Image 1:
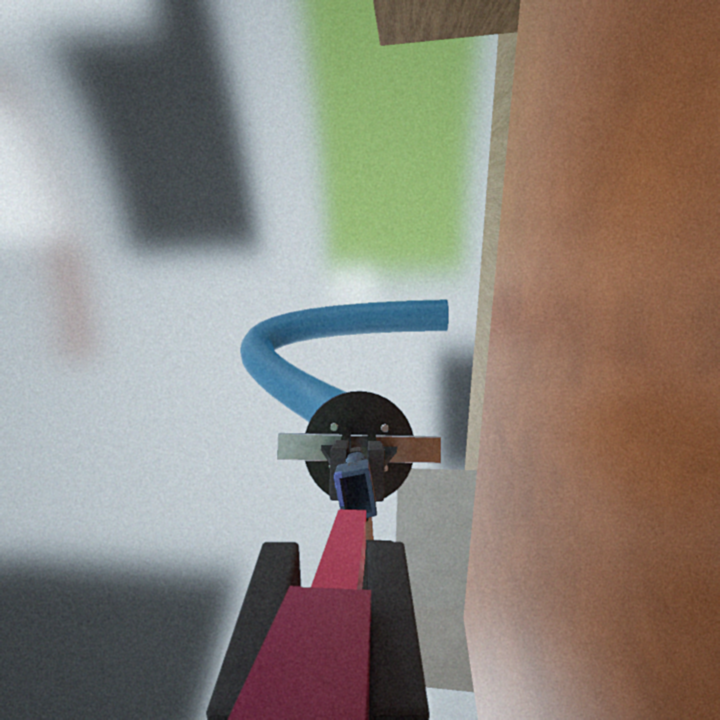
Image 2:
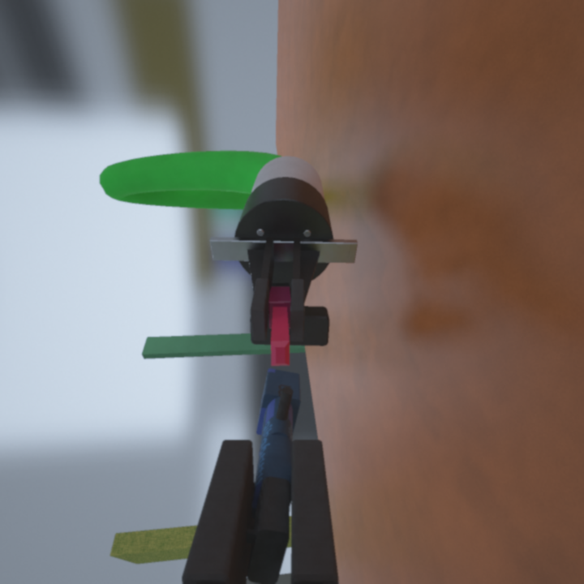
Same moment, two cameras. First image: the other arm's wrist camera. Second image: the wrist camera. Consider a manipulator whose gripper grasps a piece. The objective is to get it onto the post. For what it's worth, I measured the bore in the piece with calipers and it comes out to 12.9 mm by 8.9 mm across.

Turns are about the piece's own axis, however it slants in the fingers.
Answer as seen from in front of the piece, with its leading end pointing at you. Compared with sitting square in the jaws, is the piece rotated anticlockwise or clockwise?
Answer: anticlockwise
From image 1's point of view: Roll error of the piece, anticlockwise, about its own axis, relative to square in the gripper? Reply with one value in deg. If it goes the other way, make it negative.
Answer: 12
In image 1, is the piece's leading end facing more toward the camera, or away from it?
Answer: toward
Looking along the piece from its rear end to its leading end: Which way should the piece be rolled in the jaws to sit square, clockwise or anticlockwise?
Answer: anticlockwise
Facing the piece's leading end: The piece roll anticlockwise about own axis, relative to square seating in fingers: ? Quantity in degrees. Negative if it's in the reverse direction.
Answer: 12
